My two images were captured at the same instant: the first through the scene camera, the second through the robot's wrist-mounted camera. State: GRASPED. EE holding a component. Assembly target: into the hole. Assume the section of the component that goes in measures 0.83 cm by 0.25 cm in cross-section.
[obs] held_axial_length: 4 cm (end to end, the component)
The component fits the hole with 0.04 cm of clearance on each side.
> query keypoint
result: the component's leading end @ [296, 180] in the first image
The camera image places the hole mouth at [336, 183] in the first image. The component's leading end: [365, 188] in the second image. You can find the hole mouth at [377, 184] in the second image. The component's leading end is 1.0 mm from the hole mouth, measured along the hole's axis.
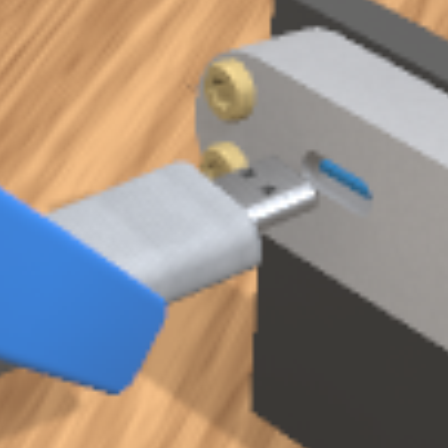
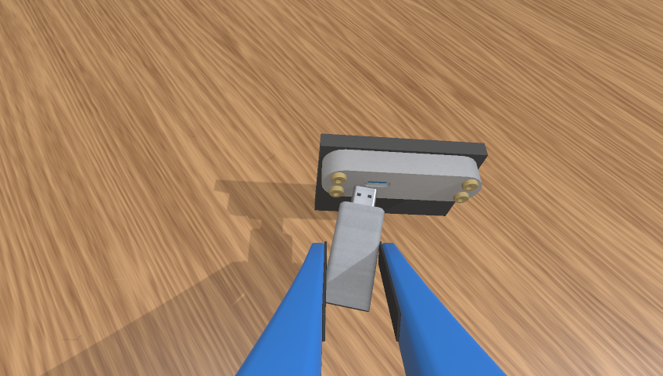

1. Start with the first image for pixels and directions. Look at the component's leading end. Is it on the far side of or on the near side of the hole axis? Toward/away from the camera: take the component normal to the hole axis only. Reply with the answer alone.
far side

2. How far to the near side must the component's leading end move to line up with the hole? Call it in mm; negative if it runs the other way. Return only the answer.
4

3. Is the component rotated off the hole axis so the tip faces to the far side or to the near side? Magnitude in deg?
16° to the near side

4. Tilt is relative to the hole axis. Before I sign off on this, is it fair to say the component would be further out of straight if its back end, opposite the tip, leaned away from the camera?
Yes

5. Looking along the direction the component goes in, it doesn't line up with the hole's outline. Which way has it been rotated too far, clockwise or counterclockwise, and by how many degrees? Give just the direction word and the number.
counterclockwise 5

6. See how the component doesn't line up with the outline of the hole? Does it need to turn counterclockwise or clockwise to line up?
clockwise

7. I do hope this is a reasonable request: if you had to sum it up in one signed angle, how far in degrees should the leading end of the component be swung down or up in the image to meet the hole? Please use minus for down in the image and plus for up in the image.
-5°

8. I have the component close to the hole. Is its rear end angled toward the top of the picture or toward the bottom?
Bottom

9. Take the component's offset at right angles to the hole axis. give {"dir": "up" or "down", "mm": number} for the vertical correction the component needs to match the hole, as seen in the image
{"dir": "down", "mm": 1}

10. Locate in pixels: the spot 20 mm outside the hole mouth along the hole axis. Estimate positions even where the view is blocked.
[141, 245]

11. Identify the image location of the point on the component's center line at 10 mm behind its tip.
[190, 224]

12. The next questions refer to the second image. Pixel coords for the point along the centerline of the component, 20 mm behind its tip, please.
[355, 243]

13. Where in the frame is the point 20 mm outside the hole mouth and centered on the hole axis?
[382, 236]

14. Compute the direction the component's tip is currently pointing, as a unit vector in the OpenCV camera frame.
[0.20, -0.91, 0.37]

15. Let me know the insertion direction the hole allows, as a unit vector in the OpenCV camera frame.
[0.00, -0.83, 0.56]

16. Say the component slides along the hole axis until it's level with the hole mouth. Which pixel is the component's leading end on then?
[365, 185]

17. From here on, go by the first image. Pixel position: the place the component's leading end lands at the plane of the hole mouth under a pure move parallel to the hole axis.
[305, 177]

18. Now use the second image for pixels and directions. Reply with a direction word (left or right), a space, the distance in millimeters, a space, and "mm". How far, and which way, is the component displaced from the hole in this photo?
left 4 mm

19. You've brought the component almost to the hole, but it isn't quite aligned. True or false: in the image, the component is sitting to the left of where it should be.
True

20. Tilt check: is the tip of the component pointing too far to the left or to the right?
right

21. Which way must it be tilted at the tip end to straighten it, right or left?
left
